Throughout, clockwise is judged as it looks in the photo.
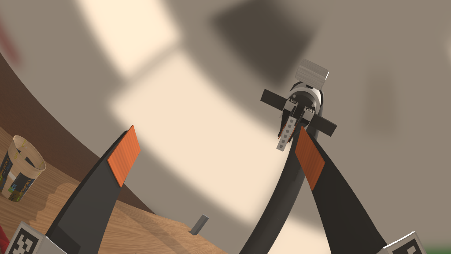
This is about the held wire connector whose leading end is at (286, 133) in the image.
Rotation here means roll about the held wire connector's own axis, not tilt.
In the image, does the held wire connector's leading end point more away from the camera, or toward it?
toward
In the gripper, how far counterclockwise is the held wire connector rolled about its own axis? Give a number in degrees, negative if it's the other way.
+5
